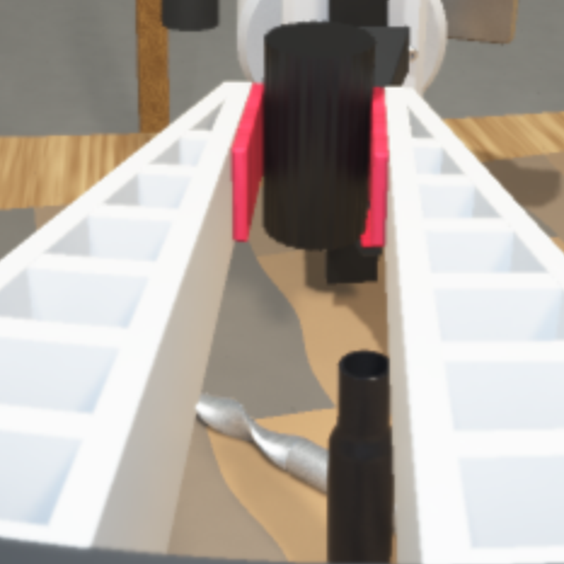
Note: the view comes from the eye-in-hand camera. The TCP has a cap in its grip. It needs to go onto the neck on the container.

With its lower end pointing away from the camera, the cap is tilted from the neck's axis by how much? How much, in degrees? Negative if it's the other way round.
+3
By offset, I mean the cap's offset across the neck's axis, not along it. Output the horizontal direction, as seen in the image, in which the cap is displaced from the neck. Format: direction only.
left
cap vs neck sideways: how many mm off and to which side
9.5 mm, left
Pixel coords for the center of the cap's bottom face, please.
(314, 224)
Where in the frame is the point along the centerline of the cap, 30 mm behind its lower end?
(319, 48)
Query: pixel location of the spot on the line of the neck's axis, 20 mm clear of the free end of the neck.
(368, 276)
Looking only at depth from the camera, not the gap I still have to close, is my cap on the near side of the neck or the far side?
It's on the near side.
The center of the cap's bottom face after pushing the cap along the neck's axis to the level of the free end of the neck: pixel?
(312, 430)
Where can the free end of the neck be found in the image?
(365, 364)
